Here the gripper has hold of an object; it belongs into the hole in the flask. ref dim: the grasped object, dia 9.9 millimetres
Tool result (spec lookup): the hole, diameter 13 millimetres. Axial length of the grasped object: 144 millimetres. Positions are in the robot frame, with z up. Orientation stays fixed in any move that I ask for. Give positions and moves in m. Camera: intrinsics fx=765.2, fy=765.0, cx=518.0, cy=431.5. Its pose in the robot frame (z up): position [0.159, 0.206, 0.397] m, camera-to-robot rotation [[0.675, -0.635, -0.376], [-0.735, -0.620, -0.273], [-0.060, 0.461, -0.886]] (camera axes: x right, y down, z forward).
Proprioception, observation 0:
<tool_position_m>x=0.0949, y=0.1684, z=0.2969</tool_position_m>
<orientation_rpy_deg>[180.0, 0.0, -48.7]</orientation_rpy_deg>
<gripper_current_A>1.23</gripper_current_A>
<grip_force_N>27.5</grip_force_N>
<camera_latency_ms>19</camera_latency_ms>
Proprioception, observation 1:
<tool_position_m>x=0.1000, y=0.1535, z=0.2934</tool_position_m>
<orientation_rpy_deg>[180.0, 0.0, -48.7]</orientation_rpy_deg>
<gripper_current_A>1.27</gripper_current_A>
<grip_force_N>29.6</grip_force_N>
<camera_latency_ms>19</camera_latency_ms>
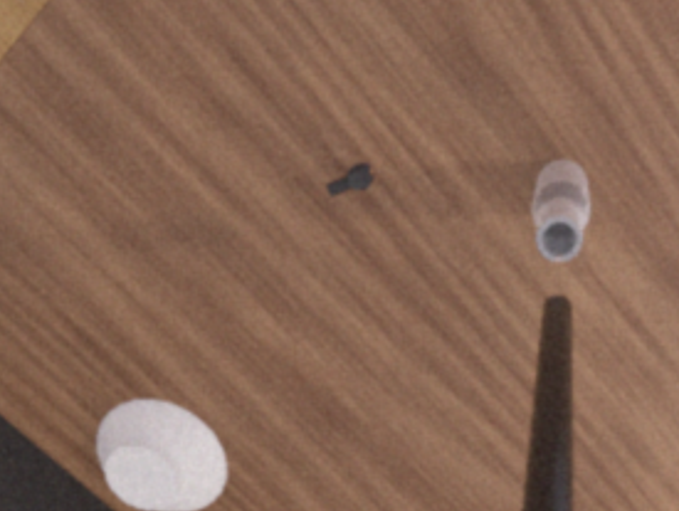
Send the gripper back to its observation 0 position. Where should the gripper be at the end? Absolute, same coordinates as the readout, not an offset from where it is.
x=0.0949, y=0.1684, z=0.2969

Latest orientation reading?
[180.0, 0.0, -48.7]

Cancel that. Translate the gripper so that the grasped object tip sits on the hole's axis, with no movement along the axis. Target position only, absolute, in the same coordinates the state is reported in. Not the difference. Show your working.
Now at x=0.1000, y=0.1535, z=0.2934
Move by x=0.0080, y=0.0077, z=0.0000
x: 0.1000 + 0.0080 = 0.1080
y: 0.1535 + 0.0077 = 0.1612
z: 0.2934 + 0.0000 = 0.2934
So: x=0.1080, y=0.1612, z=0.2934

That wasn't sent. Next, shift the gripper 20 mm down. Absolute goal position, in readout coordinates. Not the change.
x=0.1000, y=0.1535, z=0.2734
